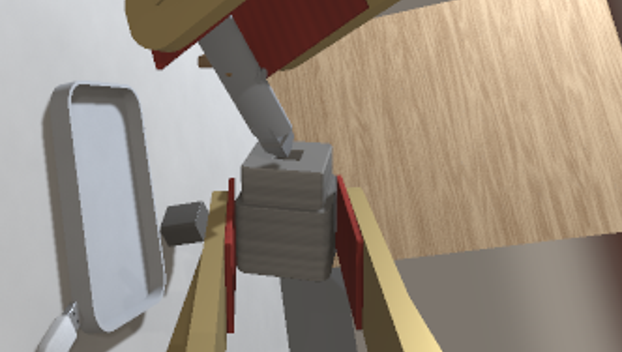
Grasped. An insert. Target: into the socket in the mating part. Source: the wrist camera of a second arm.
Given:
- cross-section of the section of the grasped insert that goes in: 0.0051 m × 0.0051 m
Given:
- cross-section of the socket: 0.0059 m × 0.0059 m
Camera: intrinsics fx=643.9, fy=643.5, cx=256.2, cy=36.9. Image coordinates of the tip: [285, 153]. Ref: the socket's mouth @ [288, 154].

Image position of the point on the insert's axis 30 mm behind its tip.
[224, 46]
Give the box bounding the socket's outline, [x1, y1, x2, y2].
[272, 148, 303, 160]
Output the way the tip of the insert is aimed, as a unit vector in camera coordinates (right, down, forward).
[0.42, 0.78, 0.46]
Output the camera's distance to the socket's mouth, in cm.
14.6 cm
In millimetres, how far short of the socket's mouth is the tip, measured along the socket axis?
2 mm
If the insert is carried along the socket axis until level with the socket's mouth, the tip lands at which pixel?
[285, 160]
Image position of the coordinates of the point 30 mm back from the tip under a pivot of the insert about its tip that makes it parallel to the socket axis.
[283, 17]
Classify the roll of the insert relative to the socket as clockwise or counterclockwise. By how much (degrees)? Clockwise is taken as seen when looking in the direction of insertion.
Hard to tell from this view: somewhere between 51.0 deg clockwise and 13.0 deg clockwise. A closer look or another angle would help.
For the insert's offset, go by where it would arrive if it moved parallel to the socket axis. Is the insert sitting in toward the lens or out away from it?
in
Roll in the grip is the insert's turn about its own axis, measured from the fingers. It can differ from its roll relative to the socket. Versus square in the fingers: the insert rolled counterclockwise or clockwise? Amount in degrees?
Can't tell exactly from this view: probably between 9.0 deg clockwise and 28.0 deg counterclockwise. A closer look or another angle would help.
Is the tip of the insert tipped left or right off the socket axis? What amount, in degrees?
Right, 23.0 deg
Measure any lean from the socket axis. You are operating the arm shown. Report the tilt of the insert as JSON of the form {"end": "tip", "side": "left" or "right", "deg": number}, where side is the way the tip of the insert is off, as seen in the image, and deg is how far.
{"end": "tip", "side": "right", "deg": 23.0}
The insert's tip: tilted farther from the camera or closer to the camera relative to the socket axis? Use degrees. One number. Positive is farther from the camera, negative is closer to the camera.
+19.8
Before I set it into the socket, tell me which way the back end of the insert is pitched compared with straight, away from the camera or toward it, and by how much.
Toward the camera by 19.8°
